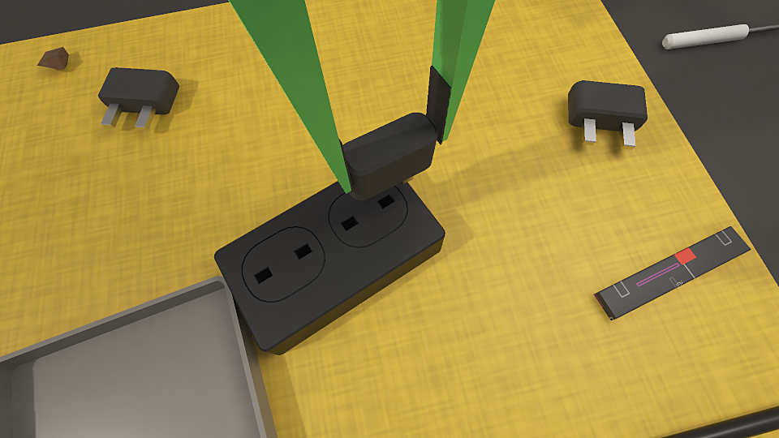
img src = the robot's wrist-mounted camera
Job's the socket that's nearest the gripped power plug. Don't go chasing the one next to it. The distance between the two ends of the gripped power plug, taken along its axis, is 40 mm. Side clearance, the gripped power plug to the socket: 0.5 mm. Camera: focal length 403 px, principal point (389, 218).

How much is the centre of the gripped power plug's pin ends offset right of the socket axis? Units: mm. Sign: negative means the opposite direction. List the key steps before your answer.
Leading end at (386, 188), socket at (368, 211)
Gap along the axis ≈ 10.1 mm
Pushed straight in, it lands at (387, 197)
Its miss has a component of 21.2 px right
Scale that way ≈ 1.94 px/mm
Offset = 21.2 / 1.94 = 10.9 mm
=> 10.9

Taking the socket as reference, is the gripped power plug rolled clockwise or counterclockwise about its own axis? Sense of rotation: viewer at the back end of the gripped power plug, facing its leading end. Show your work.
Across its leading end, its midline runs from (362, 201) to (410, 176)
Matched to the socket, that would run from (362, 202) to (410, 175)
So it's rolled about 2° clockwise
=> Clockwise

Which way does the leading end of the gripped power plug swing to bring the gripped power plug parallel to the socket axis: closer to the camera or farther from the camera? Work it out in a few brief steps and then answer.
If it were straight, the gripped power plug would be seen about 27° from end-on
It's seen about 29° from end-on
Its back end leans 29 - 27 = 2° farther from the camera, so its leading end points closer to the camera
=> Farther

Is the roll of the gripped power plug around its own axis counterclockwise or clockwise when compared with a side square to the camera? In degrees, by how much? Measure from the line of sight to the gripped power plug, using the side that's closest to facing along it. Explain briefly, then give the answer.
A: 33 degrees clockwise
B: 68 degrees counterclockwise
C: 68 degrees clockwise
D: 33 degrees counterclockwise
Across its leading end, its midline runs from (362, 201) to (410, 176)
Square to the camera, that would run from (358, 187) to (415, 190)
So it's rolled about 33° counterclockwise
=> D

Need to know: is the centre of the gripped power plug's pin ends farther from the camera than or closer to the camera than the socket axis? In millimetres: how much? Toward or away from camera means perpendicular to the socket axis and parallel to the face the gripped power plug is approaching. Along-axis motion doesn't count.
6.6 mm farther

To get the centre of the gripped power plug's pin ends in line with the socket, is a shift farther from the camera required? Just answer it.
No

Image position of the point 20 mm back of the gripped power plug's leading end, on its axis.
(388, 167)

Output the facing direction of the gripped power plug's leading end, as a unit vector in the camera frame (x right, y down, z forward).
[-0.03, 0.42, 0.91]

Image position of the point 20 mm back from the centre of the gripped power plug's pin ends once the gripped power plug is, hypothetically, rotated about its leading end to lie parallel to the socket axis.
(385, 168)

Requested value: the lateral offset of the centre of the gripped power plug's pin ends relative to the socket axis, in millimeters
12.8
